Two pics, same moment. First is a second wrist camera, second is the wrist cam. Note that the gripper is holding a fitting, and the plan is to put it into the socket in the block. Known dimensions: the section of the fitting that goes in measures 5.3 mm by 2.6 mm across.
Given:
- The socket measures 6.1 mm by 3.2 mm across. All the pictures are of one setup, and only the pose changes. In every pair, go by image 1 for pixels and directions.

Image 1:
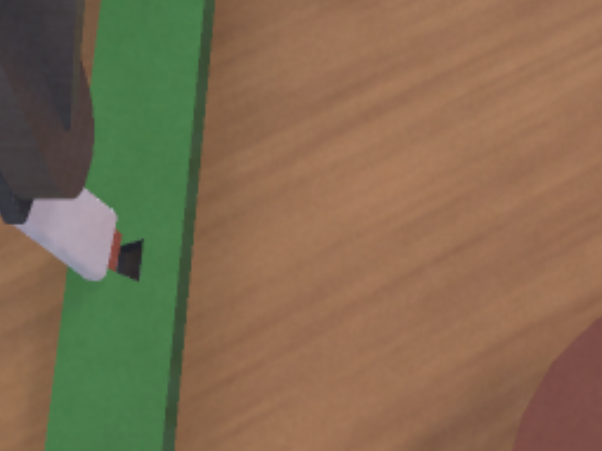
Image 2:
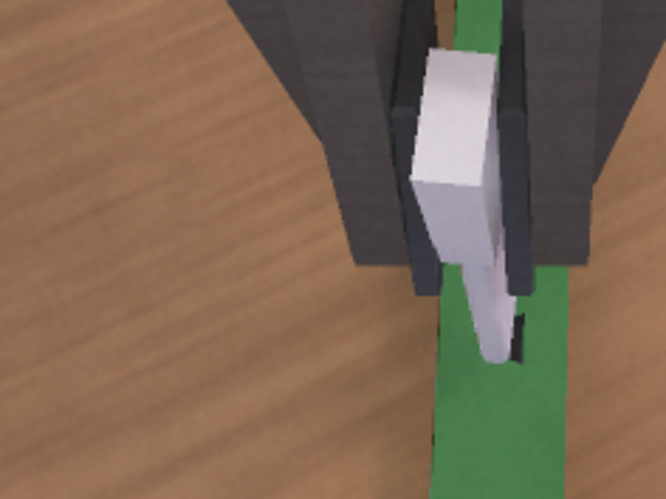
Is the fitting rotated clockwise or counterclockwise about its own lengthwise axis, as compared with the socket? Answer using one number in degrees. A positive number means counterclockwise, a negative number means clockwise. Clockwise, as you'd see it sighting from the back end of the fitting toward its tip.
-4.3

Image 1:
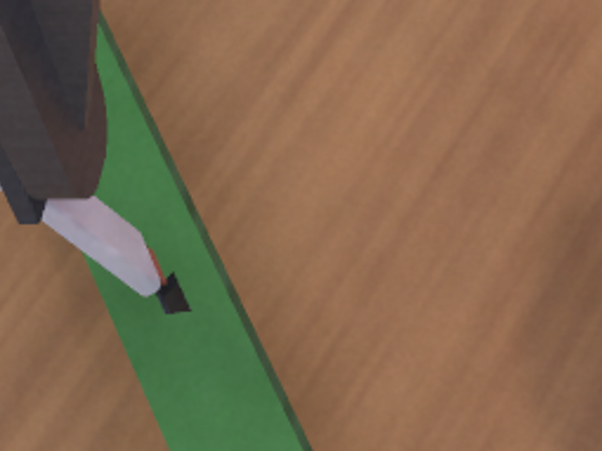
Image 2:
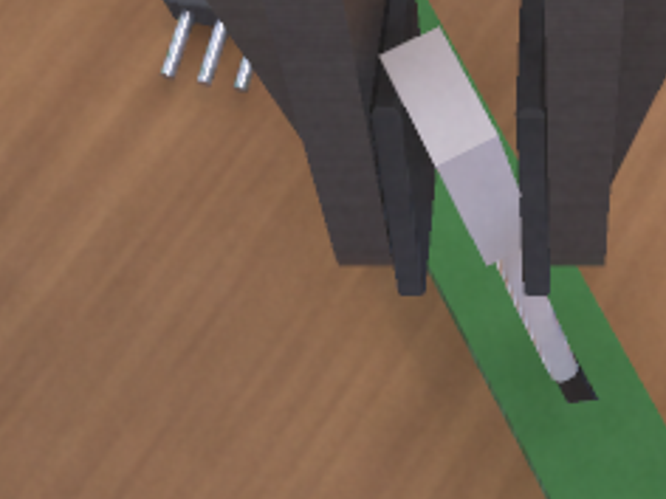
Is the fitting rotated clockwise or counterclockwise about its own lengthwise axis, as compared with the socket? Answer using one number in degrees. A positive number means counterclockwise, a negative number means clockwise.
-1.2
